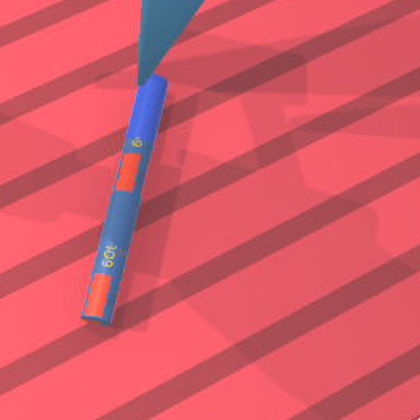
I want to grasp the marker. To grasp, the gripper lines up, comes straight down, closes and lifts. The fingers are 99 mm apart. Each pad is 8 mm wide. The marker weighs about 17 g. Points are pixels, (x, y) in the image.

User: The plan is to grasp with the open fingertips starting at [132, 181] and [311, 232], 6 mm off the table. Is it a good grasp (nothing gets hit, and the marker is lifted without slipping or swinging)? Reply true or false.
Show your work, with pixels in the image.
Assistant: Way in: a finger hits the marker at [129, 179].
Answer: false
